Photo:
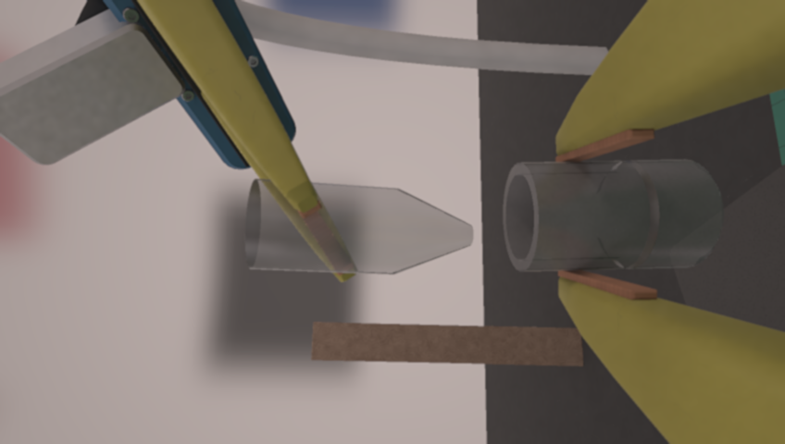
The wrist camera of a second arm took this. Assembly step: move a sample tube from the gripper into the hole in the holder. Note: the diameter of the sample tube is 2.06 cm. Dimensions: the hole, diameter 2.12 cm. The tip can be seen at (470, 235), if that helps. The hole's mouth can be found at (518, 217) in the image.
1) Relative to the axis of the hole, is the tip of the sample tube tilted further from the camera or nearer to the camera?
Further

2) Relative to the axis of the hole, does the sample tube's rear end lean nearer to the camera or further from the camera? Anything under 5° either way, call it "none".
Nearer

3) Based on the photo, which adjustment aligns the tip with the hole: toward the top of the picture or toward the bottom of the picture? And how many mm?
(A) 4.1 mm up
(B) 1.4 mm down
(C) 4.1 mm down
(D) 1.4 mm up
A

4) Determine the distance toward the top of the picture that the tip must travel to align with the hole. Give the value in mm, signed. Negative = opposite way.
4.1

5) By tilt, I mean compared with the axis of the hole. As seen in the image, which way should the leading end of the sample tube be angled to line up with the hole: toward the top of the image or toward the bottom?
top

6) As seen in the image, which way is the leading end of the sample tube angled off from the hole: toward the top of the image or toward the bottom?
bottom

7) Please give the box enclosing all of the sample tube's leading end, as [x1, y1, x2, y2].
[466, 224, 473, 245]

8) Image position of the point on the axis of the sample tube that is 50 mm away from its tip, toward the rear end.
(259, 224)

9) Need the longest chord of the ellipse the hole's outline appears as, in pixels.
87 px

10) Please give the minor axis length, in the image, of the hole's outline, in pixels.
28 px

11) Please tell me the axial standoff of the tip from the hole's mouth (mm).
11.8 mm

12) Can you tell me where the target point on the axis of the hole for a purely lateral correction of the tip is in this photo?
(470, 218)

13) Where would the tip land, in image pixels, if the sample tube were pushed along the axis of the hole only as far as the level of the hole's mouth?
(518, 234)

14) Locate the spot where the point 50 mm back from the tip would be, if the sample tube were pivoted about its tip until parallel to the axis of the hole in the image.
(264, 240)
